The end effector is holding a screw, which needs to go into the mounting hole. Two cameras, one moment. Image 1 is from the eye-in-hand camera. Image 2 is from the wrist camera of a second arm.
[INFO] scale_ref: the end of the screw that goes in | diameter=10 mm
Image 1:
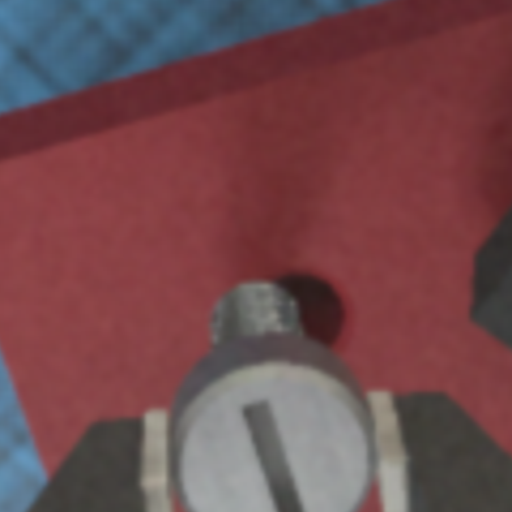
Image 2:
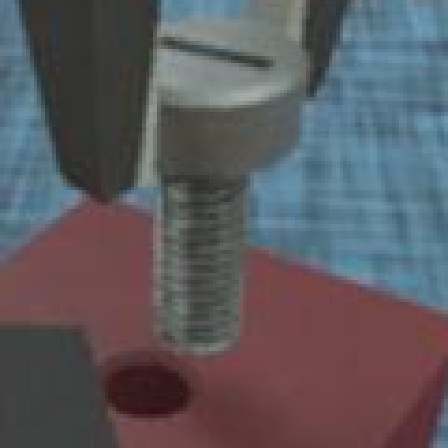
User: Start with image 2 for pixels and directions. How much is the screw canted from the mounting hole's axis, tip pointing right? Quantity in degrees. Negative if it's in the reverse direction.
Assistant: 2
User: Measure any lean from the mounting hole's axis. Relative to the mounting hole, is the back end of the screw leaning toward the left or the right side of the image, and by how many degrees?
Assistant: Toward the left side, 2 degrees
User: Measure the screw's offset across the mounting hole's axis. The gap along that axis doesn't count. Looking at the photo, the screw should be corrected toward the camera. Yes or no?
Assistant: Yes
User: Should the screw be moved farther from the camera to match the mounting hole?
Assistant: No
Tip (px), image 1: (254, 322)
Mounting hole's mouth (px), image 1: (299, 320)
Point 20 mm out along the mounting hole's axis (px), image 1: (309, 390)
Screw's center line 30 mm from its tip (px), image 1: (272, 446)
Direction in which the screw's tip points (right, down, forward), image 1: [-0.09, -0.33, 0.94]
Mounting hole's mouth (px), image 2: (146, 383)
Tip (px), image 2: (197, 330)
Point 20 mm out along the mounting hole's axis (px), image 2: (154, 240)
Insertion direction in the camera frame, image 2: [0.03, 0.75, 0.66]
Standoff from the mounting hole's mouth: 0.67 cm
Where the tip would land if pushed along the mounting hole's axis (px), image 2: (193, 375)
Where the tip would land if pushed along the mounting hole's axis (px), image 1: (252, 300)
